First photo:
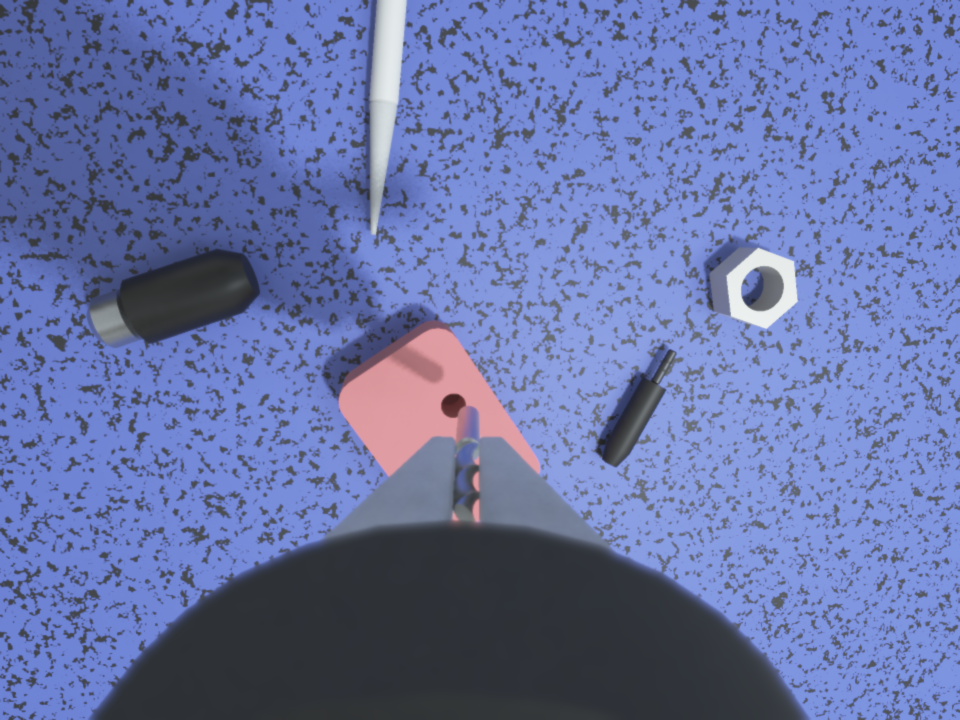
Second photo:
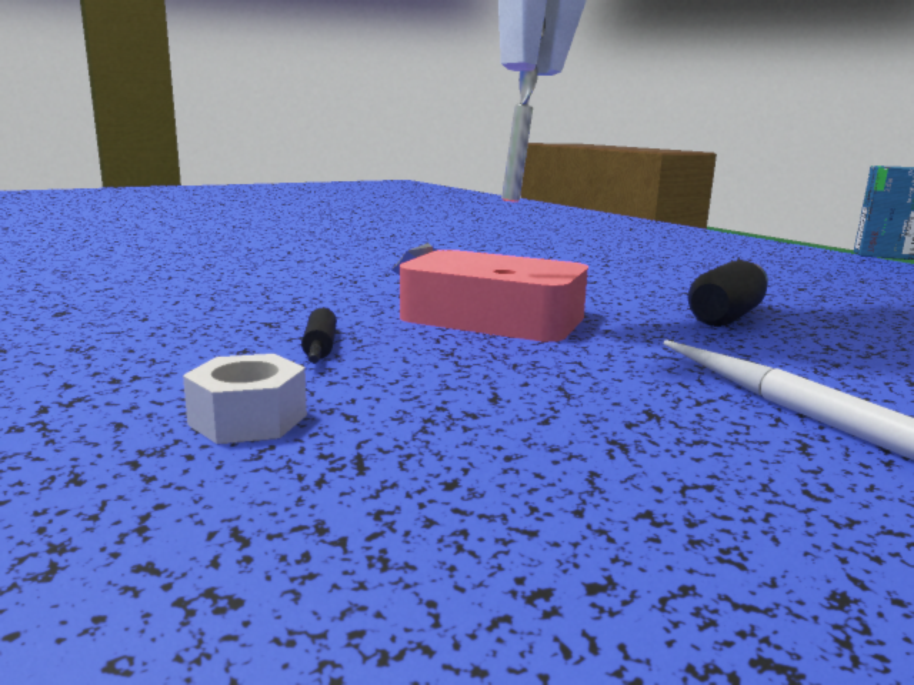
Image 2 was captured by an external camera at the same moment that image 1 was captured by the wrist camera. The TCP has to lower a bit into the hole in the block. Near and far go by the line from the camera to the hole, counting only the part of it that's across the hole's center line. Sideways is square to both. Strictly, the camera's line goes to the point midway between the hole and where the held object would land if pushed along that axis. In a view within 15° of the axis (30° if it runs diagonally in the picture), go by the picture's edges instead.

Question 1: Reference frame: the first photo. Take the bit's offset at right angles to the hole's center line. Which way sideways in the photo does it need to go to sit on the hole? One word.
left
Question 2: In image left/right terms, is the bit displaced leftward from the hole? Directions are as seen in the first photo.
No
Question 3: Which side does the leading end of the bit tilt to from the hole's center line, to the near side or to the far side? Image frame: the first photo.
Far side
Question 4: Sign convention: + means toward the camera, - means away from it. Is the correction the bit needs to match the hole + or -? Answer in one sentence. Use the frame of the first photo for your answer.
The correction is -.
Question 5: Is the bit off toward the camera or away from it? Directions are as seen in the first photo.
toward
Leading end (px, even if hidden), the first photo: (468, 415)
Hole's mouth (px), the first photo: (453, 405)
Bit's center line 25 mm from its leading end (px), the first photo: (467, 440)
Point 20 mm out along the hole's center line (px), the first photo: (459, 421)
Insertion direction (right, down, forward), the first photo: [-0.12, -0.19, 0.97]
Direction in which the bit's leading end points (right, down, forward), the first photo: [0.00, -0.19, 0.98]
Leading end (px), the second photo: (510, 201)
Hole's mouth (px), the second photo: (504, 271)
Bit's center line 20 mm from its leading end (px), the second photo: (518, 144)
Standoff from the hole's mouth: 27 mm
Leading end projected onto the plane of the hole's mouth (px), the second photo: (506, 274)
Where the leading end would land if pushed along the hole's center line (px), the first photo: (459, 394)
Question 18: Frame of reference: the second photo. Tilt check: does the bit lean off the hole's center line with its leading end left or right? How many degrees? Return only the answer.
6° left
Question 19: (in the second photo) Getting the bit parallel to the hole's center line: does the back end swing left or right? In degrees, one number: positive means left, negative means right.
+6
